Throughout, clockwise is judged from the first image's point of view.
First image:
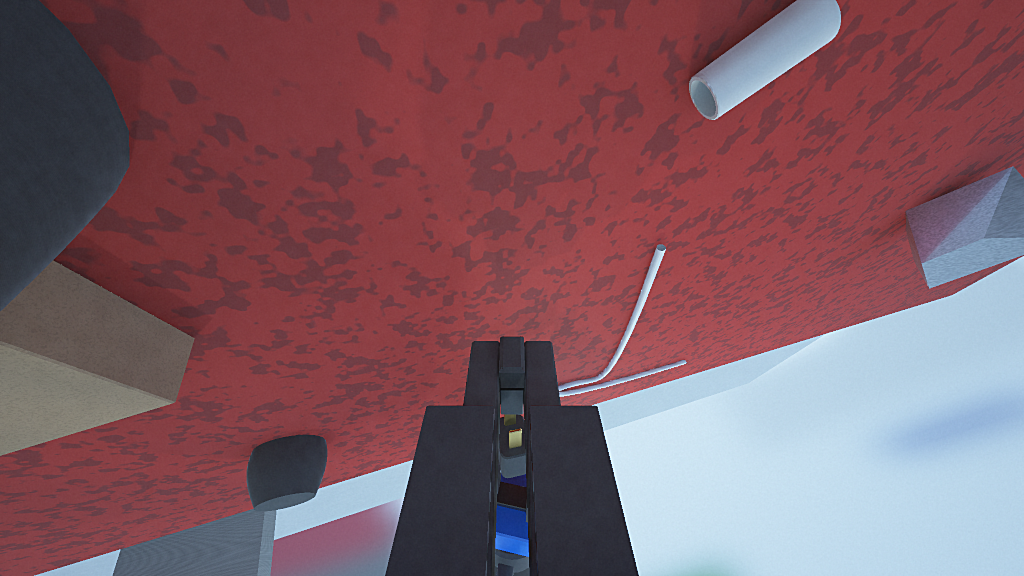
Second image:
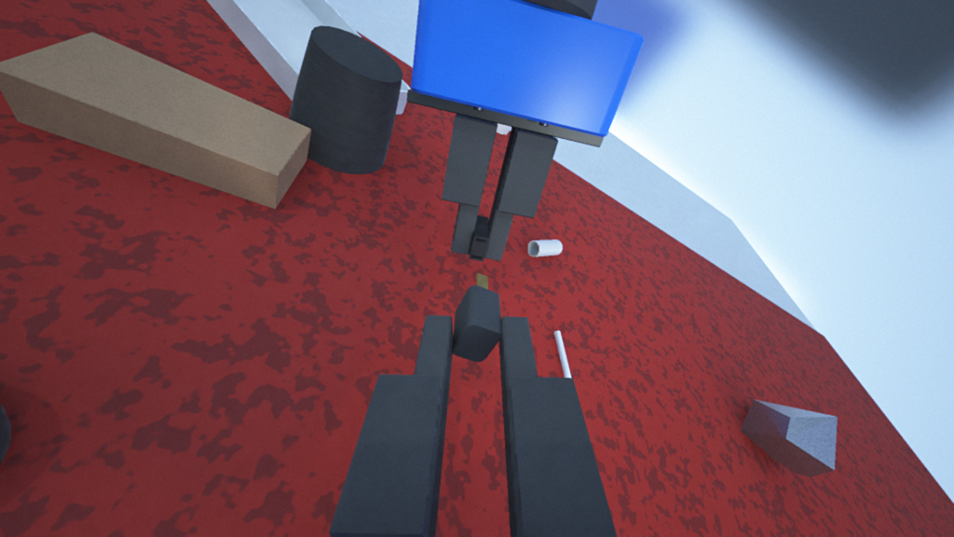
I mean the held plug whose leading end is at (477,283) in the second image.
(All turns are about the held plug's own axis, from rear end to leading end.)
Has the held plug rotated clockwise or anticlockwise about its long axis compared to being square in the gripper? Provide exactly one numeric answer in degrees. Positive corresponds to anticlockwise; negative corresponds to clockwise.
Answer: 24

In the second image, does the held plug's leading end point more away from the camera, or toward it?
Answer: away

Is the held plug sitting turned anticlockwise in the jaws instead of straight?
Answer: yes
